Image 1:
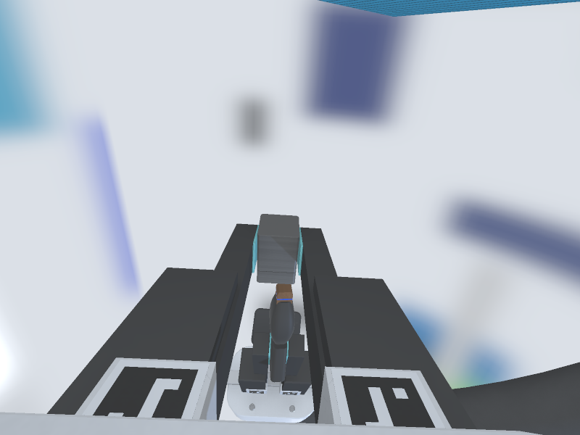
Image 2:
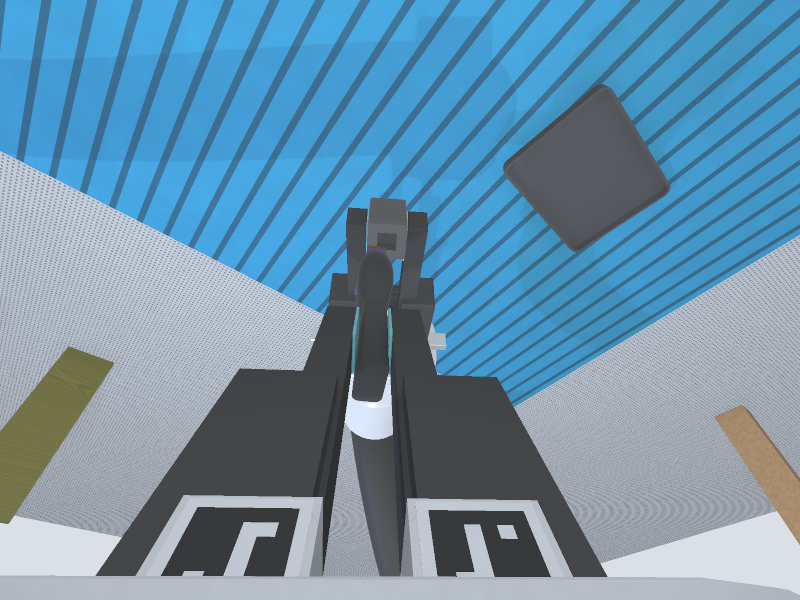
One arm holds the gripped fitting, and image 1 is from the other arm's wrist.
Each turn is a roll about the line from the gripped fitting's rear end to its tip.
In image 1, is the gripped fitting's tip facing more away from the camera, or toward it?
Toward

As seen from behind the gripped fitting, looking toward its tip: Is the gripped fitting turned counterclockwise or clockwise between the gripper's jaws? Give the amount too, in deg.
6° clockwise

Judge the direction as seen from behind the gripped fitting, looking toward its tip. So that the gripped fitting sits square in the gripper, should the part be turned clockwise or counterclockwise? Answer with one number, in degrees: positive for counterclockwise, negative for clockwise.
6
